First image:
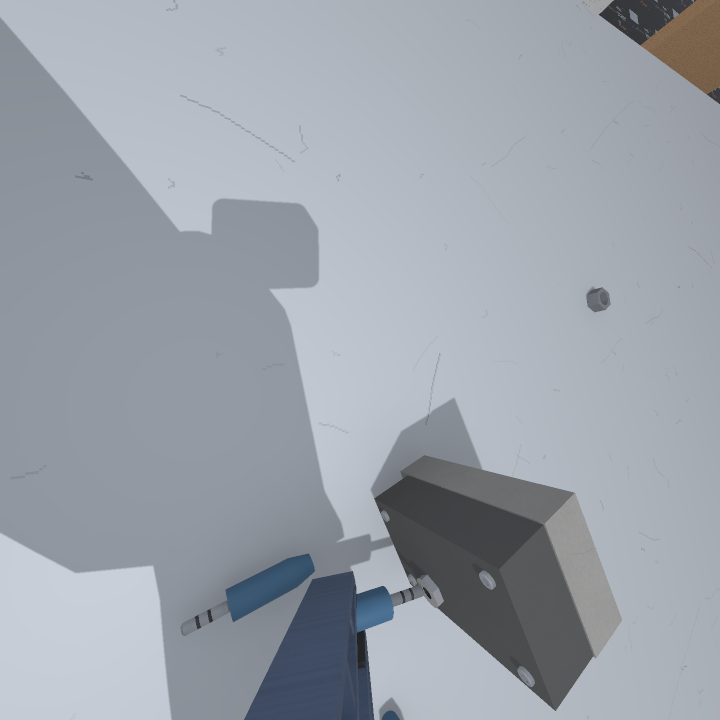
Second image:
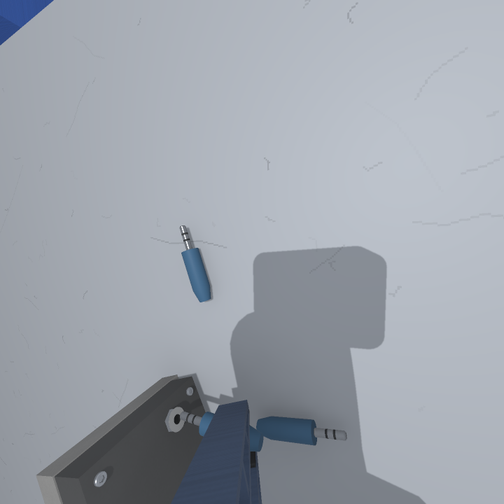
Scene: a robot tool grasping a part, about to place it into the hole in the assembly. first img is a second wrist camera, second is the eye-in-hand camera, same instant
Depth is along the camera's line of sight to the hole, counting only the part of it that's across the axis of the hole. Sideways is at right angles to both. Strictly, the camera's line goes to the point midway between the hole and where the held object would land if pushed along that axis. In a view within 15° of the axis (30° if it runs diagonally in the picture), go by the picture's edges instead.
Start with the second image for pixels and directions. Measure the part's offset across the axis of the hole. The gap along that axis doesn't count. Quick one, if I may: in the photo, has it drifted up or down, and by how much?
Up, 1.5 mm
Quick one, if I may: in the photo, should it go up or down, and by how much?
Down, 1.5 mm
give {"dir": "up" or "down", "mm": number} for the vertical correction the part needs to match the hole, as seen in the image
{"dir": "down", "mm": 1.5}
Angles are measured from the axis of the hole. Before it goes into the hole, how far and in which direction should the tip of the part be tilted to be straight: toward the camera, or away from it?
13.3° away from the camera
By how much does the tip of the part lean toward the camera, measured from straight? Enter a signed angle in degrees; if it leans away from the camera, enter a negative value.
13.3°
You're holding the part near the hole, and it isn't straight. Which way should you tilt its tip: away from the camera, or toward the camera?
away
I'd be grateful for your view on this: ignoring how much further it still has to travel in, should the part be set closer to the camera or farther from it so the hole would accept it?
closer
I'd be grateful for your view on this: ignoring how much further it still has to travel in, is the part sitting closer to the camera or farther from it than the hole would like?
farther
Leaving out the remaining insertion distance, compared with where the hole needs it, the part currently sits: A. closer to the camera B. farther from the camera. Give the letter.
B
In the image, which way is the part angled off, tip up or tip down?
Tip up
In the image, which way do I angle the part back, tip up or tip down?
Tip down
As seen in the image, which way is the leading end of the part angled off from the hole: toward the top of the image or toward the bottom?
top
